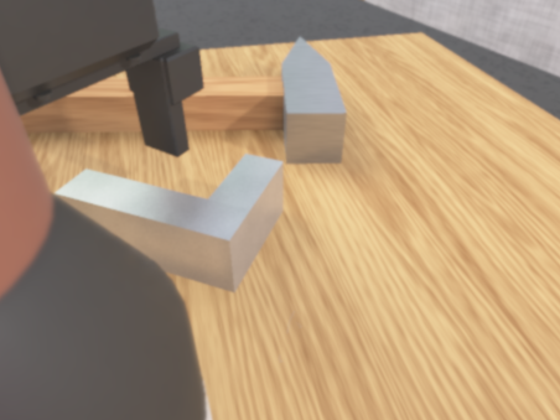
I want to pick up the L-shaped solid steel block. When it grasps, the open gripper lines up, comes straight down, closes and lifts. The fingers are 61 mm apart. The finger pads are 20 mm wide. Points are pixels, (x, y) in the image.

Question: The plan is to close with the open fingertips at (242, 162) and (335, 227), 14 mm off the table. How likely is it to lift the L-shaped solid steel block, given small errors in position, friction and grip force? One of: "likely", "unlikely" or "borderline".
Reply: borderline
